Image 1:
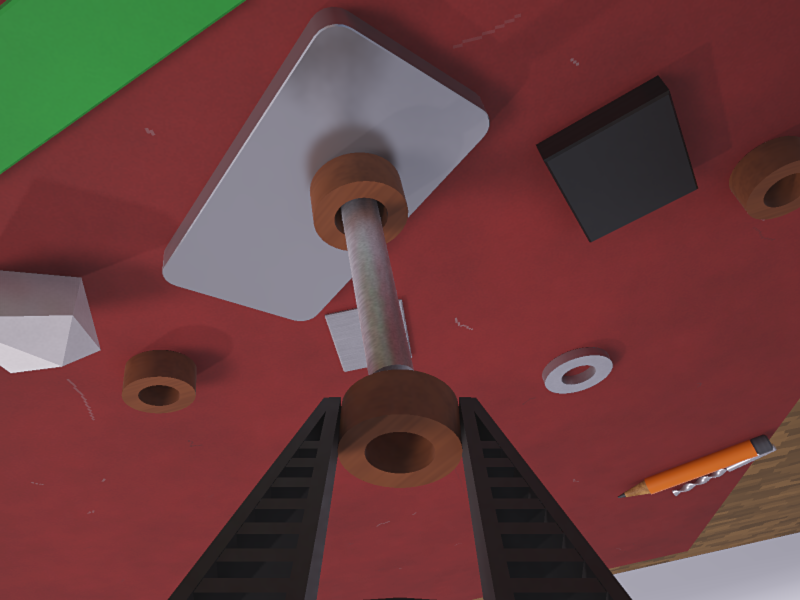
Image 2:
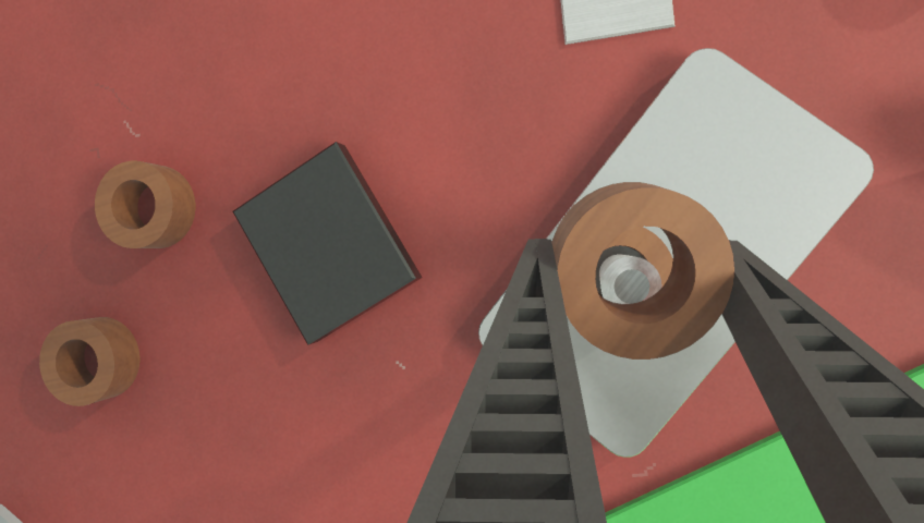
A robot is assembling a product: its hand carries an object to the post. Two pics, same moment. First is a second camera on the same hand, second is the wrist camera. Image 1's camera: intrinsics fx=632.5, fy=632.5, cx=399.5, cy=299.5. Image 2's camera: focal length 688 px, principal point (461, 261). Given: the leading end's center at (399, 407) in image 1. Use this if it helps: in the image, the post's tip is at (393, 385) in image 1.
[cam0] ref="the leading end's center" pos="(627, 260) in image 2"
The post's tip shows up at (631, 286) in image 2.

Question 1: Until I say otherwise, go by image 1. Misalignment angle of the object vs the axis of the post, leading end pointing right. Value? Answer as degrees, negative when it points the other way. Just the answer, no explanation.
9

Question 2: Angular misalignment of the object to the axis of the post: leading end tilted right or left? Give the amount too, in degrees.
Right, 9 degrees

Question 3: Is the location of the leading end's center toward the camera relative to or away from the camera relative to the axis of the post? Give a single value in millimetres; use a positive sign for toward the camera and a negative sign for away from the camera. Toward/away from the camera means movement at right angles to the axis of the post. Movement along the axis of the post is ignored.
-4

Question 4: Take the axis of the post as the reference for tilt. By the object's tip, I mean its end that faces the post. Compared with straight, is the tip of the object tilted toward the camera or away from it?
The tip is tilted 11° away from the camera.

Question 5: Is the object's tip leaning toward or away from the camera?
It's leaning away from the camera.
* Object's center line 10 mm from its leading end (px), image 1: (399, 451)
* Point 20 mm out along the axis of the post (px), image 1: (413, 485)
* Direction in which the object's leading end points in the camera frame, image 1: [0.00, -0.66, 0.75]
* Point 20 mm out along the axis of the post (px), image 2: (640, 295)
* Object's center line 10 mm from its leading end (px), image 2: (644, 275)
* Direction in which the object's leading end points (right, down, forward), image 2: [0.02, -0.19, 0.98]
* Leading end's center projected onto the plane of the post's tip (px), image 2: (626, 260)
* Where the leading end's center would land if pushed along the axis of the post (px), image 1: (397, 395)

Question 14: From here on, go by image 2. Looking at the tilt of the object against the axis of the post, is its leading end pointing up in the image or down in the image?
Up

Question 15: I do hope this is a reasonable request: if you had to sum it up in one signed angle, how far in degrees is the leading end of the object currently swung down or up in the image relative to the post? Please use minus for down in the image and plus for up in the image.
+10°
